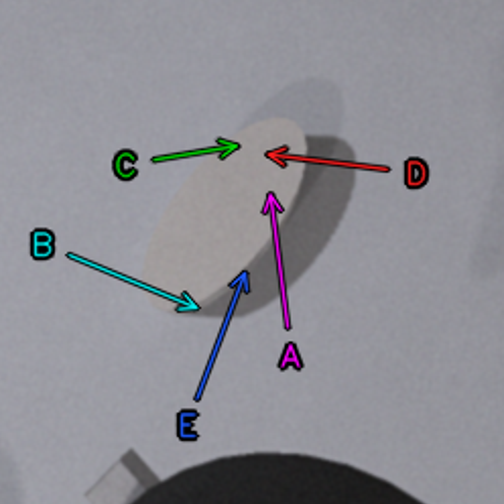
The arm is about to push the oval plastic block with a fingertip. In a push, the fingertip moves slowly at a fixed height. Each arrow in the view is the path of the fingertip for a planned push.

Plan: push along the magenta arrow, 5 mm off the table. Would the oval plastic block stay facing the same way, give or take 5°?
No.

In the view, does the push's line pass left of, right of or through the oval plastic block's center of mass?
Right of it

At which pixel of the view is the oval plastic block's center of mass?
[227, 216]

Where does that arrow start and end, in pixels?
From [287, 327] to [270, 195]
